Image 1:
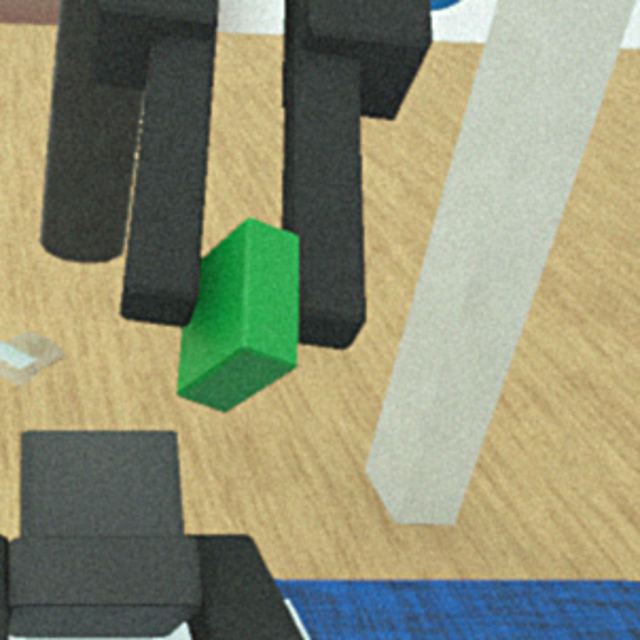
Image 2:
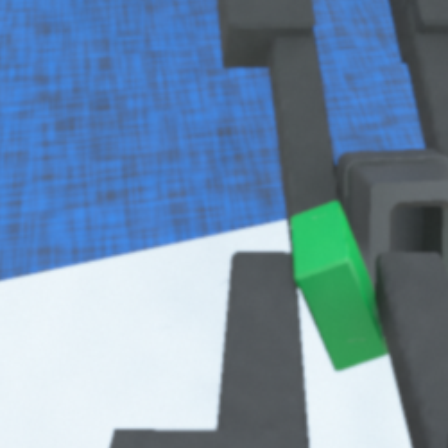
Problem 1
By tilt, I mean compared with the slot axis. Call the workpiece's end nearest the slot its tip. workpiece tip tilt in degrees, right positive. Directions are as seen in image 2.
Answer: 9
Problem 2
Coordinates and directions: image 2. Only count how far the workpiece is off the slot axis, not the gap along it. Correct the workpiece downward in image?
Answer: Yes
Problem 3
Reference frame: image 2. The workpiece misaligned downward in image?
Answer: No
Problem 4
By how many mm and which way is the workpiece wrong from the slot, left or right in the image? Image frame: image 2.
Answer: 21.7 mm left
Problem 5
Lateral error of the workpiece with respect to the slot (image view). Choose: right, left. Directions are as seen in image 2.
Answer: Left
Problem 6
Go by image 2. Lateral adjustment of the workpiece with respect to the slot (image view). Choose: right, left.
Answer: Right
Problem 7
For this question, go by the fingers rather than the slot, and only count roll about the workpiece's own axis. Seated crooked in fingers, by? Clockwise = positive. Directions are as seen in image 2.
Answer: -22°
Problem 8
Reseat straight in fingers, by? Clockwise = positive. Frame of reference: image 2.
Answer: +22°
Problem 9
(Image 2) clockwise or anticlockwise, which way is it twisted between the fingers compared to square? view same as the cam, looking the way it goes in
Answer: anticlockwise
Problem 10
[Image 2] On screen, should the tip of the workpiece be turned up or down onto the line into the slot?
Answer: down
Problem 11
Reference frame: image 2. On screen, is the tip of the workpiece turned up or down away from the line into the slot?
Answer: up
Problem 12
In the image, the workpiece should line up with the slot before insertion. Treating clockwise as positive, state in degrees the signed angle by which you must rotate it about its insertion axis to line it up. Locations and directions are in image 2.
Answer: +22°
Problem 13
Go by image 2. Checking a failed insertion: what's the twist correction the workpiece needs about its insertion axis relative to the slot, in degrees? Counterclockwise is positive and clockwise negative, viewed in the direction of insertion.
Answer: -22°
